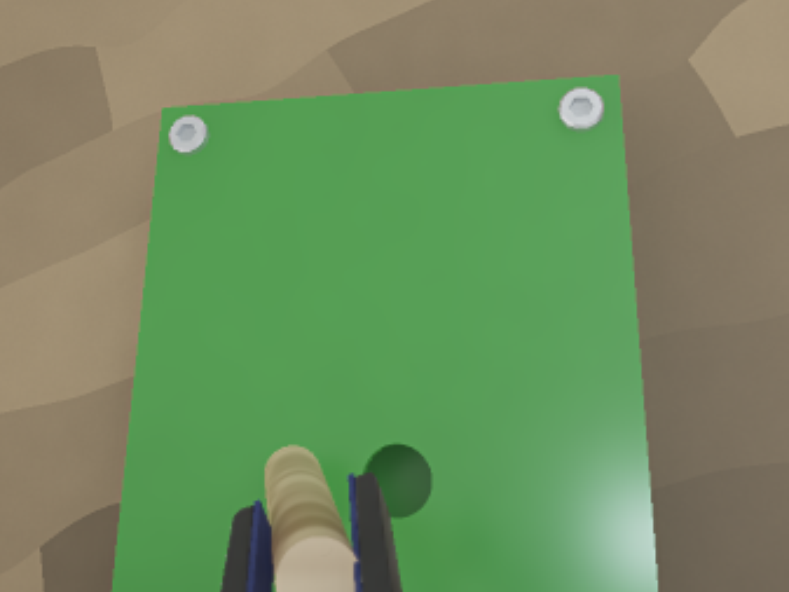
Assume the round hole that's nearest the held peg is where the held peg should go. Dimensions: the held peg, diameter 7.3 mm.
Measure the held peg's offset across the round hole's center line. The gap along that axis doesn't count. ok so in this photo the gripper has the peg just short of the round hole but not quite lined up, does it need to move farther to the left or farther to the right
farther to the right
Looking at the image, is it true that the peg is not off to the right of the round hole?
Yes
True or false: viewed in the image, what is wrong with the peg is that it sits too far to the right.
False
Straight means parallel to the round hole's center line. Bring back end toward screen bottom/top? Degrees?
Toward screen top, 15°
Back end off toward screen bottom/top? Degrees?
Toward screen bottom, 15°
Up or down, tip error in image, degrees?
Up 15°
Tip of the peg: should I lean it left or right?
Right.
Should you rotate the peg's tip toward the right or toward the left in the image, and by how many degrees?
Toward the right, 19°
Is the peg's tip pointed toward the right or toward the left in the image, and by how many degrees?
Toward the left, 19°
